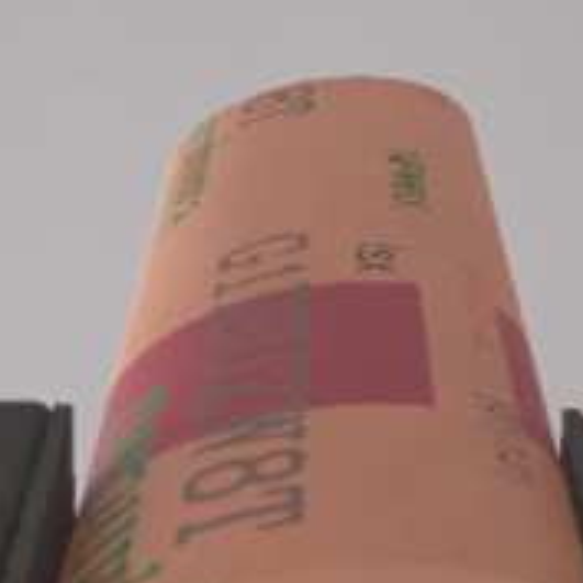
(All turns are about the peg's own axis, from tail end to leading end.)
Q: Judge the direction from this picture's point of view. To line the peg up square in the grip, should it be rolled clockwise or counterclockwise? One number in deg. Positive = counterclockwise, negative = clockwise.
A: -11
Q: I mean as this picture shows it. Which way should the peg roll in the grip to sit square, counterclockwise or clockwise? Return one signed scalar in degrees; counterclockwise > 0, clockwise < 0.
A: -11
